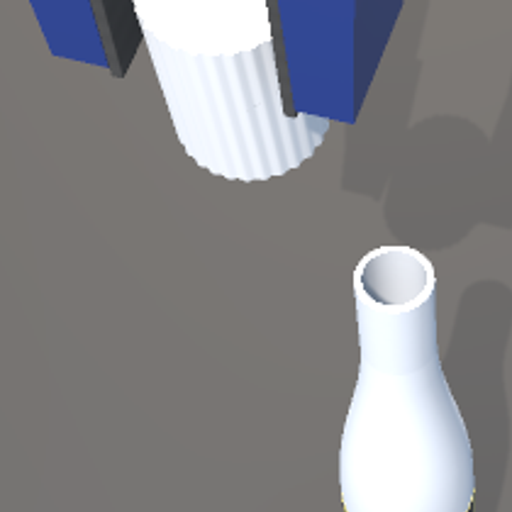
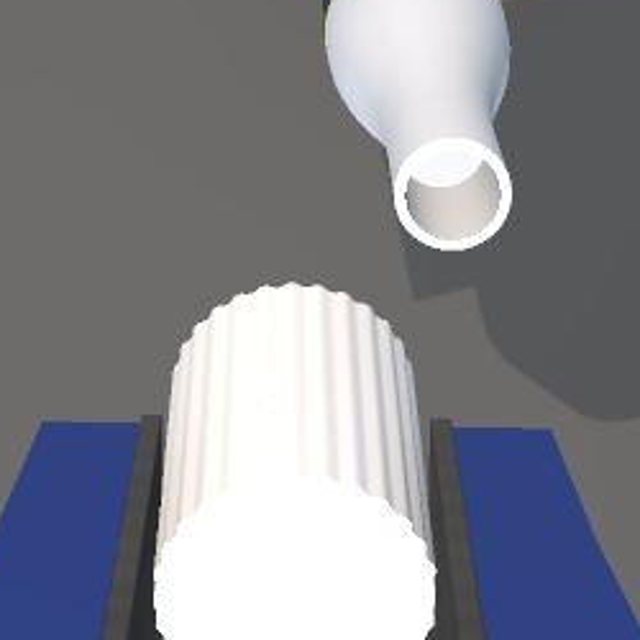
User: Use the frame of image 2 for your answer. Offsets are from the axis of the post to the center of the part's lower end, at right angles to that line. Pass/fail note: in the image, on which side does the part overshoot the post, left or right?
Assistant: Left

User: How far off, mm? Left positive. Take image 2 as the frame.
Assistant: 14.0 mm

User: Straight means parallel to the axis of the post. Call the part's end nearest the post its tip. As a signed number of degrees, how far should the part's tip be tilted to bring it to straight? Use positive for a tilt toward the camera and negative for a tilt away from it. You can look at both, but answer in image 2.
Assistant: -7°

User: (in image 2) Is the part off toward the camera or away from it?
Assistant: away

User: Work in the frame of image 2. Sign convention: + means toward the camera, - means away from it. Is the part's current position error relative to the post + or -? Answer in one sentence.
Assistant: The error is -.
